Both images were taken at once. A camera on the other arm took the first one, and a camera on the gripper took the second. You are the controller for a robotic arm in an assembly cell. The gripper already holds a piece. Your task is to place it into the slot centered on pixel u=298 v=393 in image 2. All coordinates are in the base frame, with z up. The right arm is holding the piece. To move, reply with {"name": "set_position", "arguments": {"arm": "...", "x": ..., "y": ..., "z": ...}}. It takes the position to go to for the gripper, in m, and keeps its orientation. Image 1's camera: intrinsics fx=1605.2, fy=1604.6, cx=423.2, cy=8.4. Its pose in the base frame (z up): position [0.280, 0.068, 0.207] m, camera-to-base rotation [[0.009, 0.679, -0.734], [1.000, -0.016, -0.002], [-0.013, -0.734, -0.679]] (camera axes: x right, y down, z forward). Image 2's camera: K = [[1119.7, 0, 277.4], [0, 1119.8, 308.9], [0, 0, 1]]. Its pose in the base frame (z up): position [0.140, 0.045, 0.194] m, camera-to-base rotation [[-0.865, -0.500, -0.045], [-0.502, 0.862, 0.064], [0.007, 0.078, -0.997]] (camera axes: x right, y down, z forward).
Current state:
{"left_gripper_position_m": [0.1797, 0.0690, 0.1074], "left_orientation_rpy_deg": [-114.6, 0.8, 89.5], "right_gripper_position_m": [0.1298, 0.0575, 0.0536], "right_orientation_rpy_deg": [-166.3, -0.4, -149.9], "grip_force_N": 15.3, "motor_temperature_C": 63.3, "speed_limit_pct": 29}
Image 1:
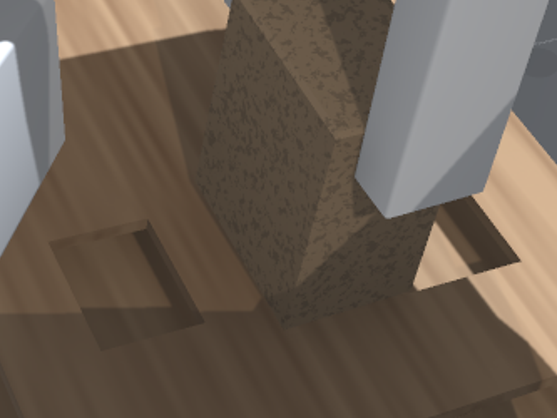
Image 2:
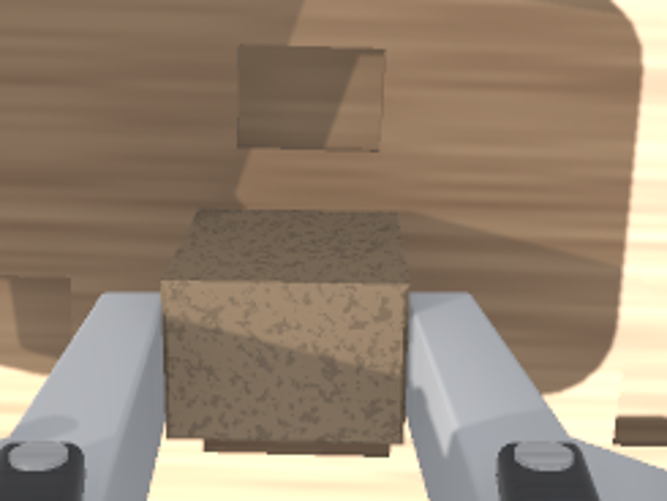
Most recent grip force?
15.3 N
